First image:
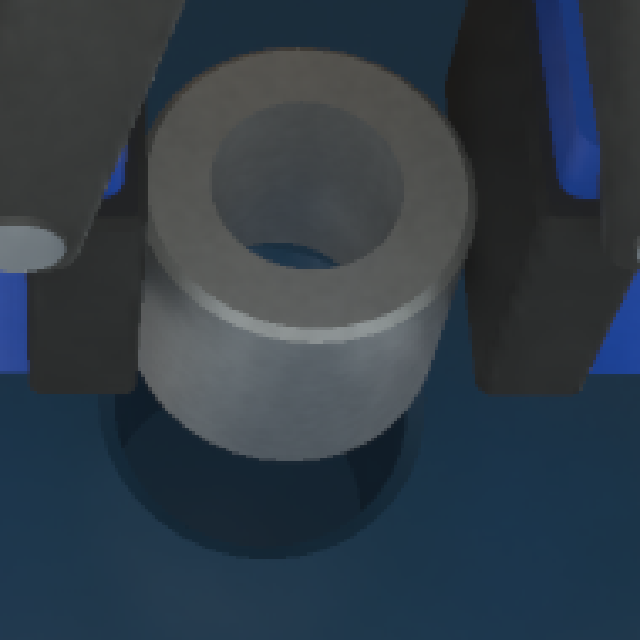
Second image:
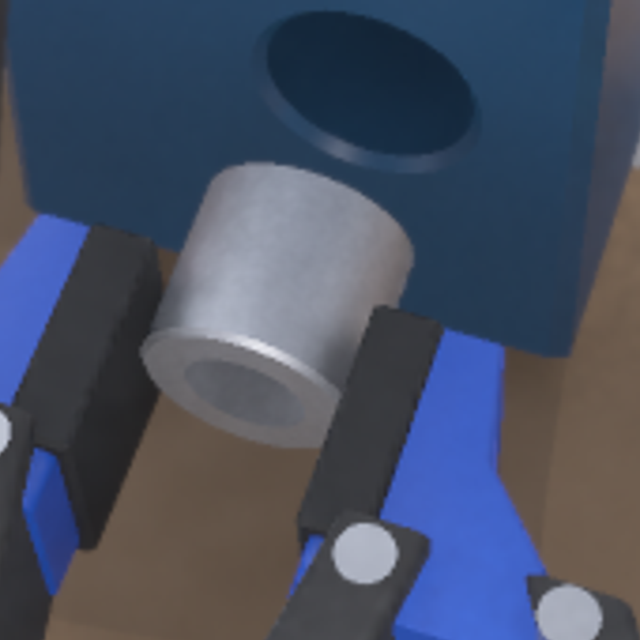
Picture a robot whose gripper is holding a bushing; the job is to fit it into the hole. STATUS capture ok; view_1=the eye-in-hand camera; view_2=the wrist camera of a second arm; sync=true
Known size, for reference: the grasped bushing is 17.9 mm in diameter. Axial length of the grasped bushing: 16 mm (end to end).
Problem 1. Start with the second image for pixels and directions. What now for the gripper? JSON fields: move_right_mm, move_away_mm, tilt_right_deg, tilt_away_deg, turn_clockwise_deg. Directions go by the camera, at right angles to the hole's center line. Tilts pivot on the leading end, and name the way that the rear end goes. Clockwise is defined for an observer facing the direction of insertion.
{"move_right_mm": 0.0, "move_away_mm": 0.1, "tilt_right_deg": -1, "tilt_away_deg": -5, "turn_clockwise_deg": 0}
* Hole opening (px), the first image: (261, 398)
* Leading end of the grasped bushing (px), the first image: (281, 318)
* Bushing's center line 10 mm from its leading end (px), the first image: (296, 237)
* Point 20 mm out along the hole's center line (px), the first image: (289, 283)
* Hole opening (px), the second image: (365, 94)
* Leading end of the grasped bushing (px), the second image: (309, 226)
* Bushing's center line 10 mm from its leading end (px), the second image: (269, 330)
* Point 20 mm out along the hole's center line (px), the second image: (288, 278)
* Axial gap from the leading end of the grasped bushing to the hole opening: 14.7 mm
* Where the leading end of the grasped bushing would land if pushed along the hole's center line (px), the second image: (365, 93)
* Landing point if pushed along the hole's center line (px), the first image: (261, 399)
